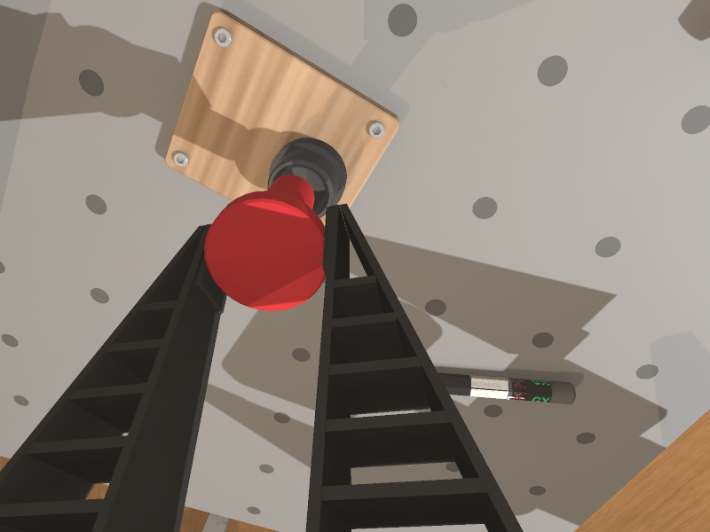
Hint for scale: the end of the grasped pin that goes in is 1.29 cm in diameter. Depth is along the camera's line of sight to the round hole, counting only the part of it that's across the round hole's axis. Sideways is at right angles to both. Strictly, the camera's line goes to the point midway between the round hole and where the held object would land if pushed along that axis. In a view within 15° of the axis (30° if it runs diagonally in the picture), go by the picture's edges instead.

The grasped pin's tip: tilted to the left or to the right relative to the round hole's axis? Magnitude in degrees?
left, 3°

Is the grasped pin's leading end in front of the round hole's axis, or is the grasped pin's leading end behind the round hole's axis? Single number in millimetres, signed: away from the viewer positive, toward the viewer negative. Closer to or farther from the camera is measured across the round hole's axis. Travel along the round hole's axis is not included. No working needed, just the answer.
-2

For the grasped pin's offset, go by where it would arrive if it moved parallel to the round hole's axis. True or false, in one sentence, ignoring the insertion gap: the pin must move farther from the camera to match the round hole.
True, it must move farther from the camera.

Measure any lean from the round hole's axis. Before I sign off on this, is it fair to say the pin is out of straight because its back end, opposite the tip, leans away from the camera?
No

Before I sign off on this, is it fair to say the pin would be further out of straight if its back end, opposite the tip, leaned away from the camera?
No

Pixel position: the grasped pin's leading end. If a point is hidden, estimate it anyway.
[291, 196]

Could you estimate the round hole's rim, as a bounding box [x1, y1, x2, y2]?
[276, 169, 324, 214]

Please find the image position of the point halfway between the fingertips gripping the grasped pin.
[278, 231]

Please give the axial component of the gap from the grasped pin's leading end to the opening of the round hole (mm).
8 mm

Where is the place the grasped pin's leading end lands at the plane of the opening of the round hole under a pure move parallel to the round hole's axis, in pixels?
[298, 185]

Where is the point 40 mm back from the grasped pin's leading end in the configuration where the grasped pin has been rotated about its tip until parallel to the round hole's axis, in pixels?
[246, 273]
